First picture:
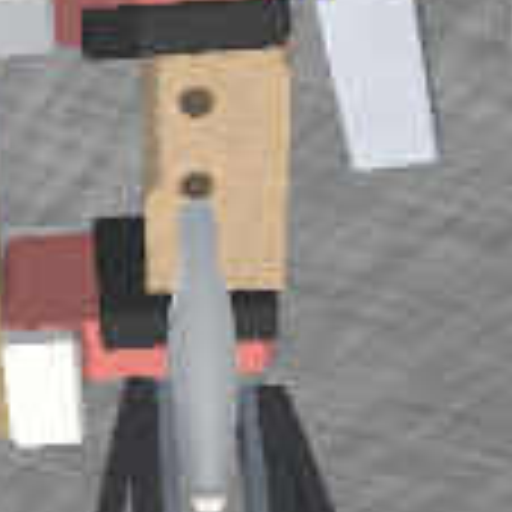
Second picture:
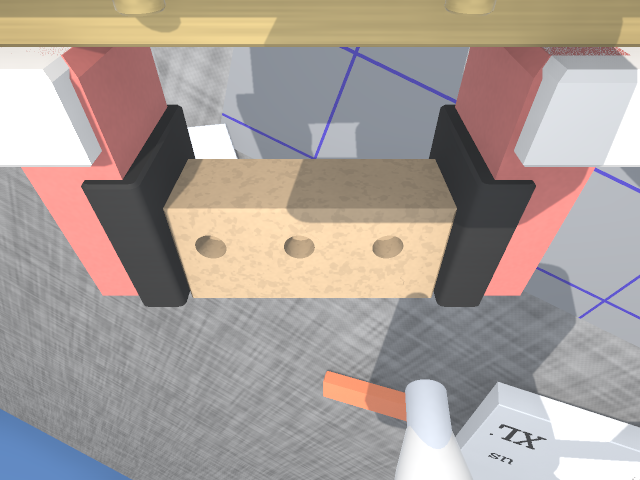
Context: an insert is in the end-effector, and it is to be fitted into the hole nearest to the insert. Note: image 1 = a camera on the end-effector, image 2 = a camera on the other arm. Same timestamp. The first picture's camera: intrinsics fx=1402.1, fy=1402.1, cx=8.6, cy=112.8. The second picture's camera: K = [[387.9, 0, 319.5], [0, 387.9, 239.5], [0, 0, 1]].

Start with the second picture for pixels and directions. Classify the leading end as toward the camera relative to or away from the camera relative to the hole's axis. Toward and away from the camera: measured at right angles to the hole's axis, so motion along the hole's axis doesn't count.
toward

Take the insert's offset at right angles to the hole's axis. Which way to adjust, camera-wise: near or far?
Far.

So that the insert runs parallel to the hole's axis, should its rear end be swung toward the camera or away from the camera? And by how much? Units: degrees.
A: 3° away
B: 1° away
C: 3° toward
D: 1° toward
A

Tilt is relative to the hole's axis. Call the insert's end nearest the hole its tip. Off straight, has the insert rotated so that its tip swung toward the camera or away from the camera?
Away from the camera

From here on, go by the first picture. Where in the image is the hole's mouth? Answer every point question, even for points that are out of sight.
(196,102)

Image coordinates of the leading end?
(196,214)

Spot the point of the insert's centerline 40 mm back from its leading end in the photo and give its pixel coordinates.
(208,486)

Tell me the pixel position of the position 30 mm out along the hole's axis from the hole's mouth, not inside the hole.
(209,237)

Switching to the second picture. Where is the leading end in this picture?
(425,389)

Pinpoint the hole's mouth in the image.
(387,247)

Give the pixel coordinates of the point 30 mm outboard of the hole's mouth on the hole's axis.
(422,427)

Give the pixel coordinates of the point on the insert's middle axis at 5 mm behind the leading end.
(429,433)

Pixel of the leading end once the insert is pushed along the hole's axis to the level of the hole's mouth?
(393,241)

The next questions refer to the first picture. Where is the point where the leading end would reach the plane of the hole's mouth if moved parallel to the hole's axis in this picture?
(186,97)
